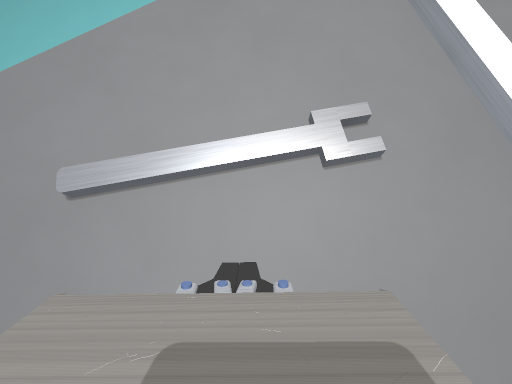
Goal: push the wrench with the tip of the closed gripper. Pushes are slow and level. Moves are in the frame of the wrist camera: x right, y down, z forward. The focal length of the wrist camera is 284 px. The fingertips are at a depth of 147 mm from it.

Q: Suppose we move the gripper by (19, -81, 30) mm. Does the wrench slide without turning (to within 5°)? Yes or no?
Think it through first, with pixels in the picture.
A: The push goes from (239, 270) to (273, 127).
In the picture, it goes mostly up.
The center of mass is at (236, 153).
The push's line passes right of the center of mass.
Pushing up, right of the center of mass, turns it counterclockwise.
Answer: No
